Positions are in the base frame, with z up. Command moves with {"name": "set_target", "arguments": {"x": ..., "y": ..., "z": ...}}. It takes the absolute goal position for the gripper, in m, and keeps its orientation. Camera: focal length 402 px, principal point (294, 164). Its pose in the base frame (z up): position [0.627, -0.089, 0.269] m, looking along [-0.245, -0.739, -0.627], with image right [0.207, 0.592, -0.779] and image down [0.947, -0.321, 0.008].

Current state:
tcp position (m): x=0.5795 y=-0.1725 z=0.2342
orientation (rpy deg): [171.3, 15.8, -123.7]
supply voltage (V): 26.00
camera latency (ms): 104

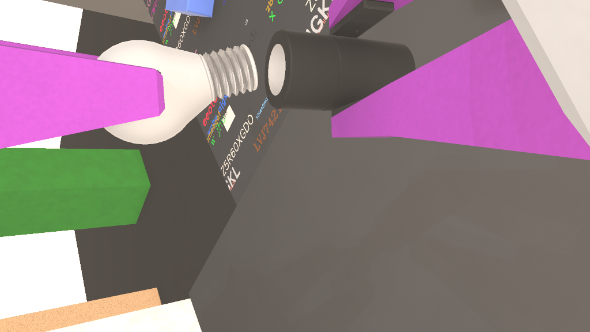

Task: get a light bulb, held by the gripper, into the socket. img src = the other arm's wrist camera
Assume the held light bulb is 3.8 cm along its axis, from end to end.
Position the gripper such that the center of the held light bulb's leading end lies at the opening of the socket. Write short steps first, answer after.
Now at x=0.5795 y=-0.1725 z=0.2342
Move by x=0.0005 y=0.0016 z=-0.0069
x: 0.5795 + 0.0005 = 0.5800
y: -0.1725 + 0.0016 = -0.1709
z: 0.2342 - 0.0069 = 0.2273
Answer: {"name": "set_target", "arguments": {"x": 0.5800, "y": -0.1709, "z": 0.2273}}

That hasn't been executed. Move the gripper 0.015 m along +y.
{"name": "set_target", "arguments": {"x": 0.5795, "y": -0.1575, "z": 0.2342}}

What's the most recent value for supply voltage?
26.00 V
